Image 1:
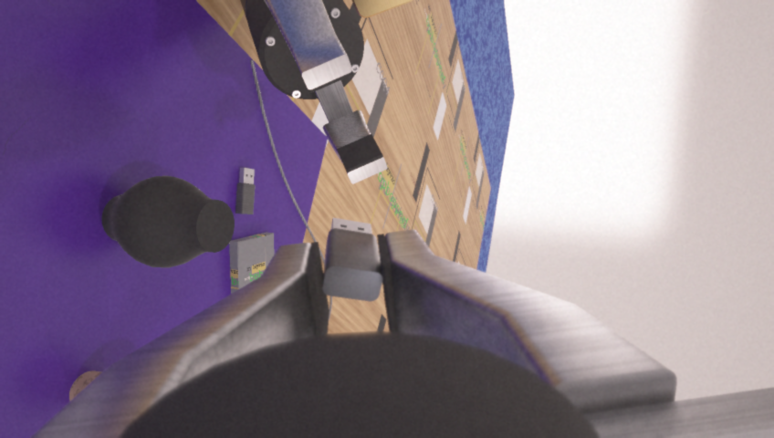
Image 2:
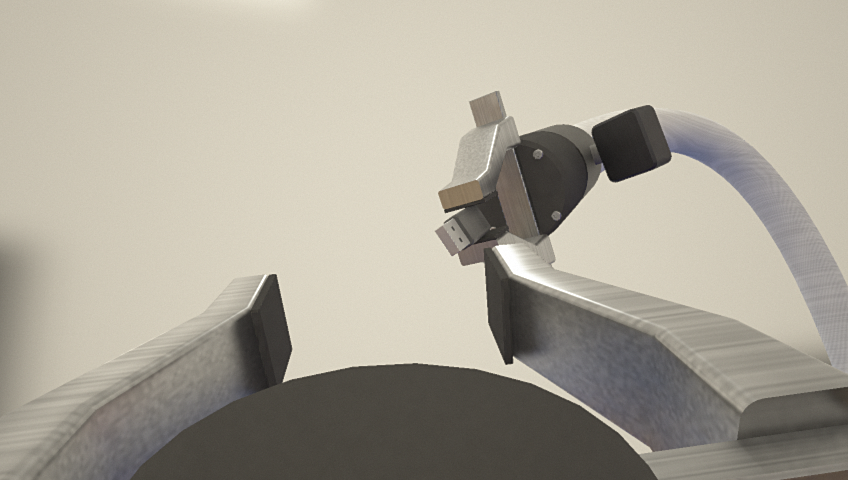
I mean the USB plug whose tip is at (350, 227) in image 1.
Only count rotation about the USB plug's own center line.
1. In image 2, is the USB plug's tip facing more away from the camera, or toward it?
toward
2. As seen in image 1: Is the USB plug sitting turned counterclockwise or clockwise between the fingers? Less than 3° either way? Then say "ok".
clockwise
